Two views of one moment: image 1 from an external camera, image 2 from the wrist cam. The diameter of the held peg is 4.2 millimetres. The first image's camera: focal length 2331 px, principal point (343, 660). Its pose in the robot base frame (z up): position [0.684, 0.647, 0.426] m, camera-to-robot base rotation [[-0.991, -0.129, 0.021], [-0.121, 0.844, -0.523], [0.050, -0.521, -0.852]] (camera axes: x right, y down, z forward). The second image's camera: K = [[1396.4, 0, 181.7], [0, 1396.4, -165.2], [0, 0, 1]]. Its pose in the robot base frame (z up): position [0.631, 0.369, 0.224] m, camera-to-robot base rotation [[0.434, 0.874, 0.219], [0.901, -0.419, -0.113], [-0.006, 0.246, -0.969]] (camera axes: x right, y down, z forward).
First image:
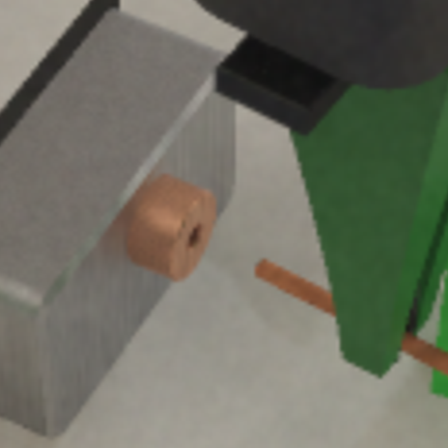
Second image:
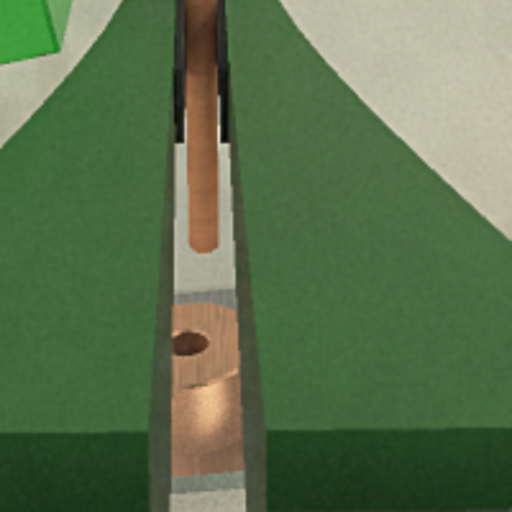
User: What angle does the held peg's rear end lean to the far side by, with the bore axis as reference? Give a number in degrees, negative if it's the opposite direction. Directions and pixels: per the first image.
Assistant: -3

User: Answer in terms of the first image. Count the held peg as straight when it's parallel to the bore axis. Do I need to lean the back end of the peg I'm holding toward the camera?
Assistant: No.

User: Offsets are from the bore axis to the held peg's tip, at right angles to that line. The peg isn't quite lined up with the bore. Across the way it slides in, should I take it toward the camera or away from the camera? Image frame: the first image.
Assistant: away

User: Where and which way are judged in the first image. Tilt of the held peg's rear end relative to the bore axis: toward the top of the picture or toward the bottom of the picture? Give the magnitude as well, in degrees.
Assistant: down, 4°

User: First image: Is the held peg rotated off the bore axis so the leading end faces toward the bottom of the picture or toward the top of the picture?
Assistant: up
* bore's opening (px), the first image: (194, 237)
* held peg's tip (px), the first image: (258, 266)
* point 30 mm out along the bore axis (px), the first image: (321, 290)
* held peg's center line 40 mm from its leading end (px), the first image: (423, 351)
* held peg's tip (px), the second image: (204, 248)
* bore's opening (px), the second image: (187, 342)
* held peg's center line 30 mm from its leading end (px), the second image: (200, 41)
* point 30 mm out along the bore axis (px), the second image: (164, 149)
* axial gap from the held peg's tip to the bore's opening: 17 mm
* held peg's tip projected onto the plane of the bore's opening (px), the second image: (216, 359)
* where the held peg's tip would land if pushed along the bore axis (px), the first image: (185, 236)
